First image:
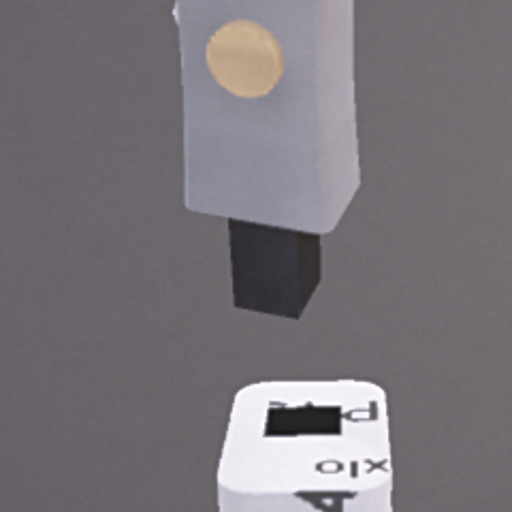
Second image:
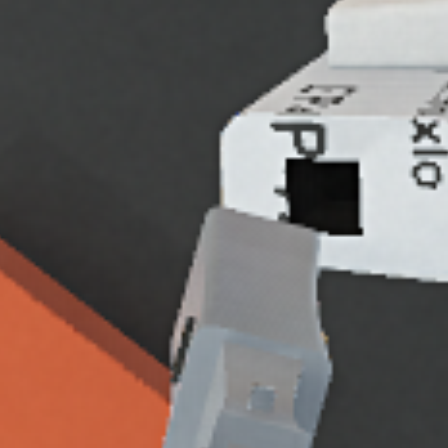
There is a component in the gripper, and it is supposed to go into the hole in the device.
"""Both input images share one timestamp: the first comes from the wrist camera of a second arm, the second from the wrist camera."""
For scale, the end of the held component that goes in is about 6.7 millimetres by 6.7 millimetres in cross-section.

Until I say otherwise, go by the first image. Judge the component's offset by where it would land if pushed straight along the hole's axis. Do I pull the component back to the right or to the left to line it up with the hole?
right
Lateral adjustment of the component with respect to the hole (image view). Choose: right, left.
Right
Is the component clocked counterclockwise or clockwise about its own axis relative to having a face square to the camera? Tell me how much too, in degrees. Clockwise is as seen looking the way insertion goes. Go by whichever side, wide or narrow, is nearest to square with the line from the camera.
clockwise, 21.3°
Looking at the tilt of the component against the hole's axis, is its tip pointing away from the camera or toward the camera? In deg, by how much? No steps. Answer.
away, 19.0°
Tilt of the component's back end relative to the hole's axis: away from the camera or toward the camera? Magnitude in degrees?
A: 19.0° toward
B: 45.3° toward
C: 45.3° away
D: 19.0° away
A
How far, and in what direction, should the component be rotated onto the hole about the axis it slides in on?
17.4 degrees counterclockwise
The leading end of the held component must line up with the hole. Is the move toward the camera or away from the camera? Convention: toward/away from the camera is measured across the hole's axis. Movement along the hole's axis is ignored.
toward
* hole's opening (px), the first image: [303, 420]
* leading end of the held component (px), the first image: [278, 295]
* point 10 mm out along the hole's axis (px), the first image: [301, 325]
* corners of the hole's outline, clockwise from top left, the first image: [267, 406], [342, 405], [341, 436], [262, 437]
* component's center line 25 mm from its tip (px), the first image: [269, 62]
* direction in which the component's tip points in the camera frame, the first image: [-0.05, 0.79, 0.61]
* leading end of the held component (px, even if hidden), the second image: [247, 254]
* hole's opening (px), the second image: [323, 197]
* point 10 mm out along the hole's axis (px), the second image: [291, 226]
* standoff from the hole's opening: 12 mm
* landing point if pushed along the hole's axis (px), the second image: [287, 218]
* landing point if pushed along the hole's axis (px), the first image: [281, 406]
